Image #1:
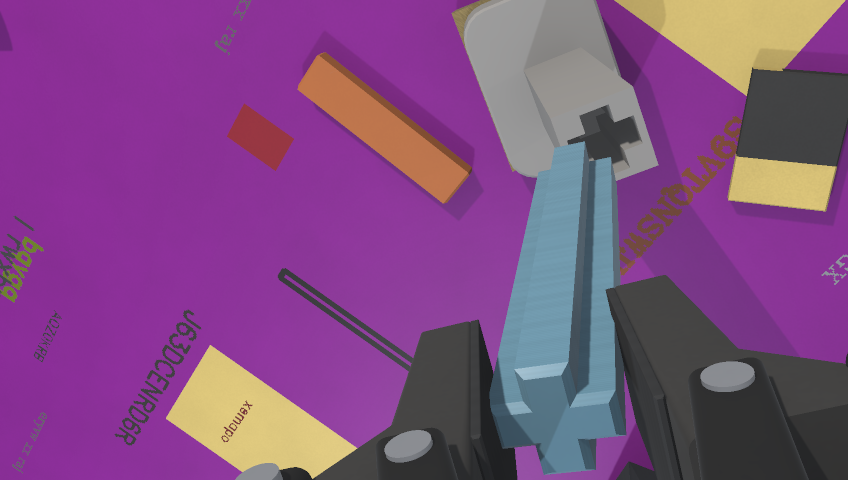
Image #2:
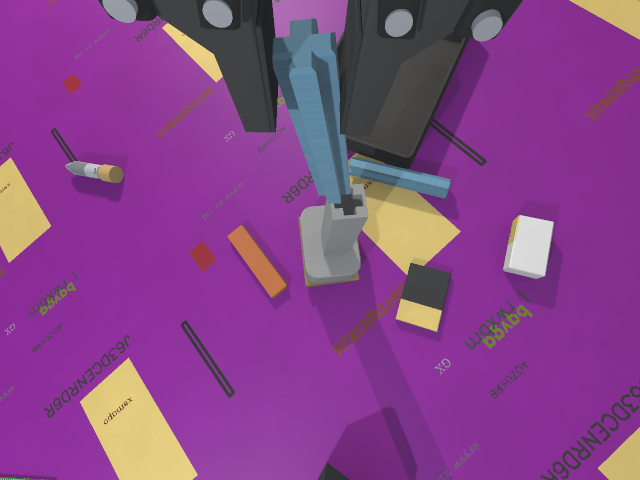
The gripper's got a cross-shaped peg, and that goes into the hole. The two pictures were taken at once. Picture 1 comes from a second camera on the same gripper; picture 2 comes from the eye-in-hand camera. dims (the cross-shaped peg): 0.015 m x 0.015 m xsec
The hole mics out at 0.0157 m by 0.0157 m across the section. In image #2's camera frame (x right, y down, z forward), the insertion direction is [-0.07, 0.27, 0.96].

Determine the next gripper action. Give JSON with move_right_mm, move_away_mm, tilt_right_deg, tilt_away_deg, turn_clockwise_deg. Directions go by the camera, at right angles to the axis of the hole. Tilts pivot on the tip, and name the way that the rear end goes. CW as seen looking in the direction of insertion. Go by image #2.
{"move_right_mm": 8.3, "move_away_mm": 3.6, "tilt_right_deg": 9, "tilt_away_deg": 5, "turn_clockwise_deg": -7}
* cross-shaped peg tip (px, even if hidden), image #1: (577, 176)
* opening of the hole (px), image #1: (604, 142)
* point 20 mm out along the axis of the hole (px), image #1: (621, 163)
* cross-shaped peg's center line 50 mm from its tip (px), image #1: (567, 284)
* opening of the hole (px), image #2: (348, 201)
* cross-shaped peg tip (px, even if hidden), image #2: (334, 189)
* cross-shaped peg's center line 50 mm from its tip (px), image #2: (321, 131)
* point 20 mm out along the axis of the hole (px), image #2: (353, 184)
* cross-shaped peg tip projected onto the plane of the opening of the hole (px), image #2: (331, 203)
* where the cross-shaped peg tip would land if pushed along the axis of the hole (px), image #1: (567, 157)
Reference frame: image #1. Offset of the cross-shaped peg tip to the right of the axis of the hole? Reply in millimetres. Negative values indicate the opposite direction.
-8
